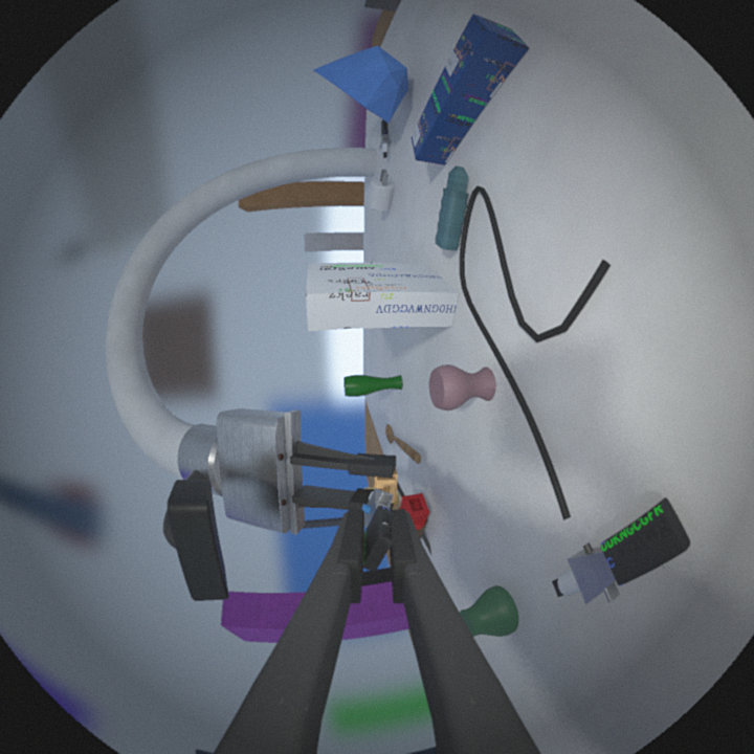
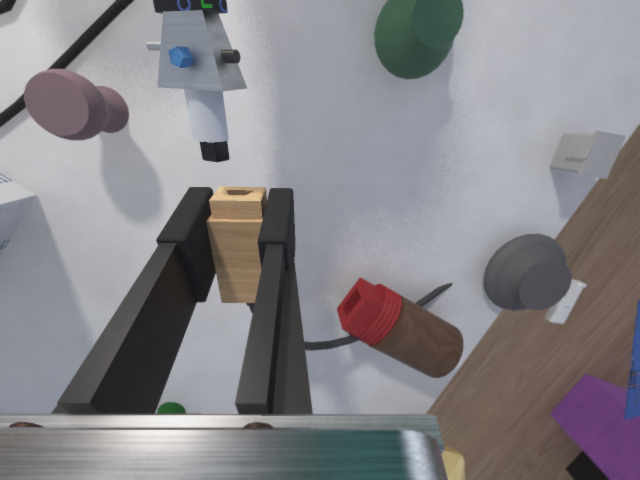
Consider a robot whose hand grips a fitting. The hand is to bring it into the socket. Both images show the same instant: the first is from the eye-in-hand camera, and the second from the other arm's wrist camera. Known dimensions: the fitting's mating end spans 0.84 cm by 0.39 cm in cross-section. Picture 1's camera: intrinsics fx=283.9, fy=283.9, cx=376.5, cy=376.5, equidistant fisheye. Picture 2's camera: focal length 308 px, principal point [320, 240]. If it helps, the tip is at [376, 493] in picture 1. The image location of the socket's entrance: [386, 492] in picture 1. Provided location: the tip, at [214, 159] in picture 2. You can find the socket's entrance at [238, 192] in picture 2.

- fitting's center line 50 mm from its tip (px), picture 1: [377, 538]
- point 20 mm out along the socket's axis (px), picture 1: [387, 505]
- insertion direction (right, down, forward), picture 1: [-0.01, 0.00, 1.00]
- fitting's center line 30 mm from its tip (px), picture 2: [194, 35]
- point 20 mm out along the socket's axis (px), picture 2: [231, 128]
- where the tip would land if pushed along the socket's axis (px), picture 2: [220, 199]
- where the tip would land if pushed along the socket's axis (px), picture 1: [376, 485]
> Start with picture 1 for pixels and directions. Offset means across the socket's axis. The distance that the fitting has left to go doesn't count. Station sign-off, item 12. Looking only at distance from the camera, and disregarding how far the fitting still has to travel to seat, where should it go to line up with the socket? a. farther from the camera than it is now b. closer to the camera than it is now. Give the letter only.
a
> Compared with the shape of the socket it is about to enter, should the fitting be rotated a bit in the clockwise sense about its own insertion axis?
No
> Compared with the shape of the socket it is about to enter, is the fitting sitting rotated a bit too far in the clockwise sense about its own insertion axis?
Yes
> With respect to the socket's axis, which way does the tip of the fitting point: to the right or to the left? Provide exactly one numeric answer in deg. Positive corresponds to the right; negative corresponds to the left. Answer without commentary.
0
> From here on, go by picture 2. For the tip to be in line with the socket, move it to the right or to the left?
right
